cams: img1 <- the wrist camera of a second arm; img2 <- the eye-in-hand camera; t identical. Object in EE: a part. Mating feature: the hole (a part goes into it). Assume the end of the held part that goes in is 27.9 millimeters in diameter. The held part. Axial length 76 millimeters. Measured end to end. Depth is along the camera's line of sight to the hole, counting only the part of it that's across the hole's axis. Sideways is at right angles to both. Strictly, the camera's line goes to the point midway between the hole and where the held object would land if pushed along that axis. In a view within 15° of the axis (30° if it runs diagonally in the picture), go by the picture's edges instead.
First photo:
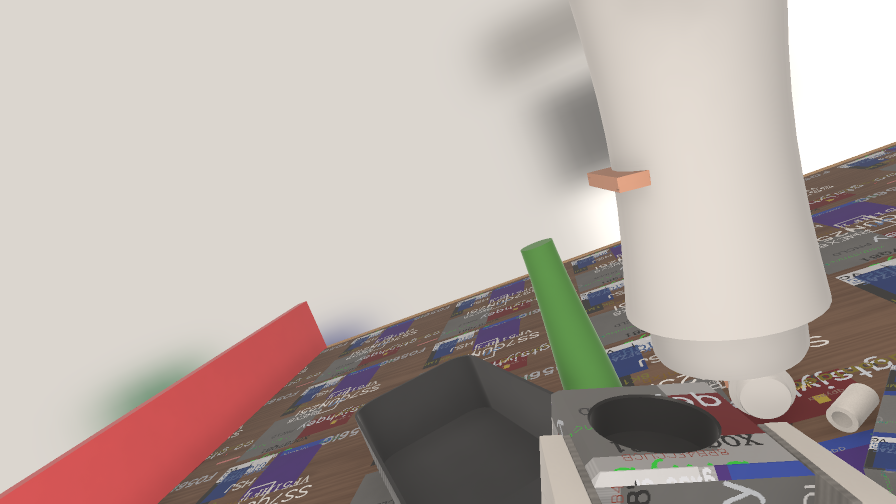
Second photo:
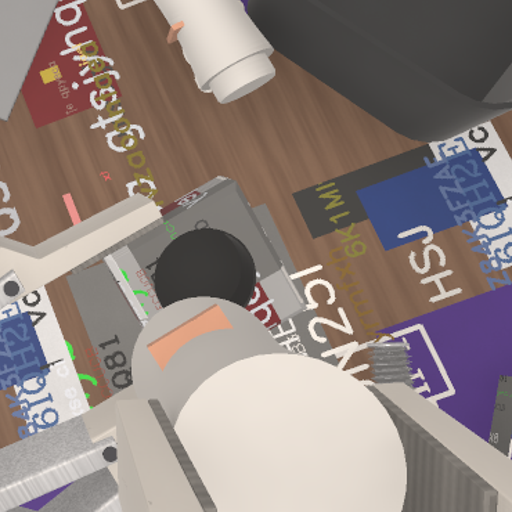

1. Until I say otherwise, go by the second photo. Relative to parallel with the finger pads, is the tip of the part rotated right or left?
right
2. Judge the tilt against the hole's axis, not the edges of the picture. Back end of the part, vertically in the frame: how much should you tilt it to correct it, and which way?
8°, down
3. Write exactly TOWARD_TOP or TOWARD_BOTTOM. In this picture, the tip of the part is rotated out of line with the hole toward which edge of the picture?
TOWARD_BOTTOM
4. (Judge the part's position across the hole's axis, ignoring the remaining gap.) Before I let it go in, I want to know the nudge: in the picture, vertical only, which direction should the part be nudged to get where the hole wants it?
Up
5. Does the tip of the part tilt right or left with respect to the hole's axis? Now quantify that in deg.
8° right
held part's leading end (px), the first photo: x=727, y=348
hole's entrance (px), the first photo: x=651, y=420
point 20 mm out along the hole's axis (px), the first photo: x=651, y=339
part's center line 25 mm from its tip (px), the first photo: x=709, y=228
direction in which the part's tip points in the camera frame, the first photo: [0.24, 0.95, 0.20]
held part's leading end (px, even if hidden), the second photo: x=198, y=361
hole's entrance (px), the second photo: x=205, y=278
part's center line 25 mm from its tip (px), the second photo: x=218, y=386
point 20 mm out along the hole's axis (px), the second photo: x=230, y=297
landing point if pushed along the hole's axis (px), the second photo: x=173, y=333
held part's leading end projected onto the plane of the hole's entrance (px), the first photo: x=725, y=453
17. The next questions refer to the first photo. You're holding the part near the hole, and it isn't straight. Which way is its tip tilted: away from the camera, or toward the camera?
away
